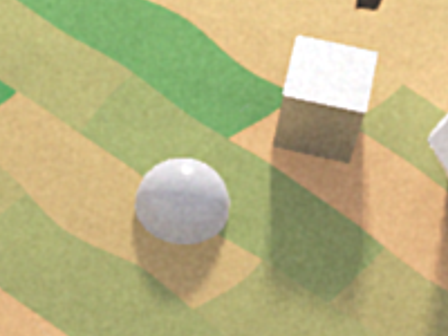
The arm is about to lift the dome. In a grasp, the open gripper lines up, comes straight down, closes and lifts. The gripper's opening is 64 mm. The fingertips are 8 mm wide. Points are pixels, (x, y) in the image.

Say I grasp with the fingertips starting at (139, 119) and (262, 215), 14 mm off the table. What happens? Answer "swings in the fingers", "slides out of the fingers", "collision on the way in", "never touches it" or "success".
slides out of the fingers
